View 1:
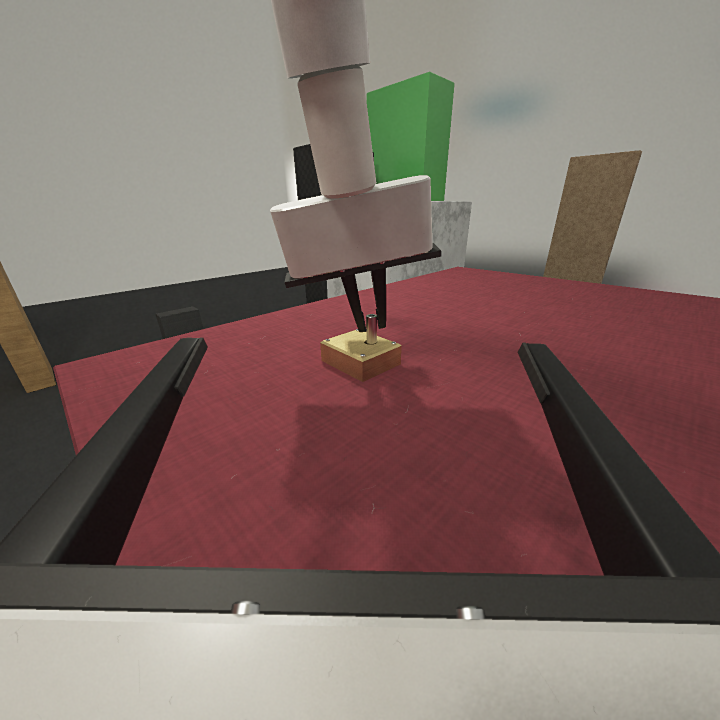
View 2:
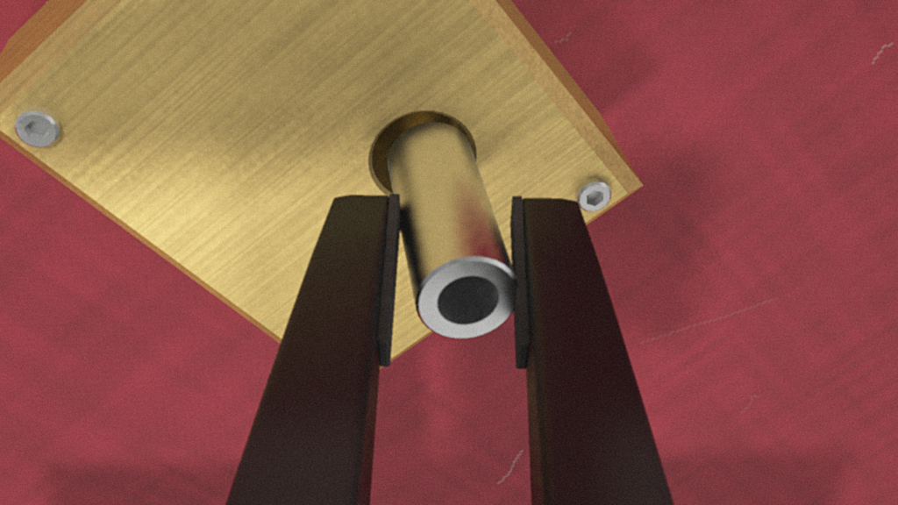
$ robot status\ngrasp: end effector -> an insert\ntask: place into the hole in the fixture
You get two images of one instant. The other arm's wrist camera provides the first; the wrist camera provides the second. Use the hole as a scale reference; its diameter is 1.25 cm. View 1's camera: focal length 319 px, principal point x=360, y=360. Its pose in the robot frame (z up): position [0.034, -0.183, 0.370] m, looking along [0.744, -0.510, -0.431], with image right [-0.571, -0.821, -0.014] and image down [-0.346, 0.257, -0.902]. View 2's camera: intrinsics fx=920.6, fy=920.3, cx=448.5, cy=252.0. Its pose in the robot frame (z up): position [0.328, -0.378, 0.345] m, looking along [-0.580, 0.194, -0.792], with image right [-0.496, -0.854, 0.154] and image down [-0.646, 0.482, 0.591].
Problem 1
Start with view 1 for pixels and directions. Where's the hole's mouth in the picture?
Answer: x=370, y=342

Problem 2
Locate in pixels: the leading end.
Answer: x=371, y=341

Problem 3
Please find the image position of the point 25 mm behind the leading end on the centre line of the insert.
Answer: x=371, y=317

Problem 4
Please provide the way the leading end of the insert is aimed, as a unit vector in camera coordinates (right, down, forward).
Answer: [0.01, 0.90, 0.43]

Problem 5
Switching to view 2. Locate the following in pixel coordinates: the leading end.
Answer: x=430, y=159

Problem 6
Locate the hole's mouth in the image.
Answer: x=422, y=159

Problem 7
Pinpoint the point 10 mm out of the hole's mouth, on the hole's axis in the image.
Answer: x=434, y=204

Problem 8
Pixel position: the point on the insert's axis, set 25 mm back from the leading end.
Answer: x=464, y=286

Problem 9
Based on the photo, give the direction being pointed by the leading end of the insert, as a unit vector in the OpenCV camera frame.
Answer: [-0.15, -0.59, 0.79]

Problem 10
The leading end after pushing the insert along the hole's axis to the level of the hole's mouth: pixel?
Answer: x=430, y=159

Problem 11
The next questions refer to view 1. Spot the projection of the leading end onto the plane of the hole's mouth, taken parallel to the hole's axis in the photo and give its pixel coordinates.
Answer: x=371, y=342

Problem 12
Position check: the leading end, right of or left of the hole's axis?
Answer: Right

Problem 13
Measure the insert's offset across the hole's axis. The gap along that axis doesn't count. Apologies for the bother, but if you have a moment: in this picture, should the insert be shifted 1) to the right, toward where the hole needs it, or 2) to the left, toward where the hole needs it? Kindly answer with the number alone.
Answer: 2

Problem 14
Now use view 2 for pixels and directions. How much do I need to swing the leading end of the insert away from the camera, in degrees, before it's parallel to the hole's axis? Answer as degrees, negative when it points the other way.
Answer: -0.1
